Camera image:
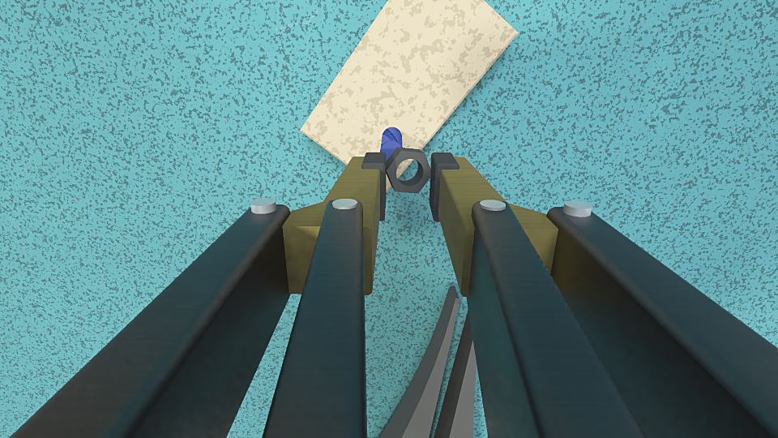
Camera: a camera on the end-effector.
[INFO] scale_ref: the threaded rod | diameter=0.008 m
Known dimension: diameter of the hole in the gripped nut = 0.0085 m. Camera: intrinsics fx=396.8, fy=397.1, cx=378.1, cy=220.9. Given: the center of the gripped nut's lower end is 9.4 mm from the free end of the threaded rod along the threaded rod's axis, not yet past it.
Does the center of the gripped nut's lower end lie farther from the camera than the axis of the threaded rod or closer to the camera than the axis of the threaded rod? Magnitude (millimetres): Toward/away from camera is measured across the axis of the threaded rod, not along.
Farther, 2.9 mm

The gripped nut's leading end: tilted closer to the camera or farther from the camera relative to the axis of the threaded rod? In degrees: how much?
Farther, 3.5 degrees

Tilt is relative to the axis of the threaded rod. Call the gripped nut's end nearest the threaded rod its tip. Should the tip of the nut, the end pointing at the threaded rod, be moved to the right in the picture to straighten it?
Yes

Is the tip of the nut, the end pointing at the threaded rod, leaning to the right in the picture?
No
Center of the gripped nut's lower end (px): [405, 167]
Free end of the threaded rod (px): [391, 151]
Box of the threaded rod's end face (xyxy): [380, 140, 402, 162]
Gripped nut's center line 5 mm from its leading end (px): [408, 171]
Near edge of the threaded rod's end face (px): [391, 140]
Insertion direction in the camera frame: [0.04, -0.42, 0.91]
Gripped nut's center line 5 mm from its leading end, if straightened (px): [405, 172]
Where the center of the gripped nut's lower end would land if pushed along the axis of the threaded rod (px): [404, 159]
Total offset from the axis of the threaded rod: 5.3 mm
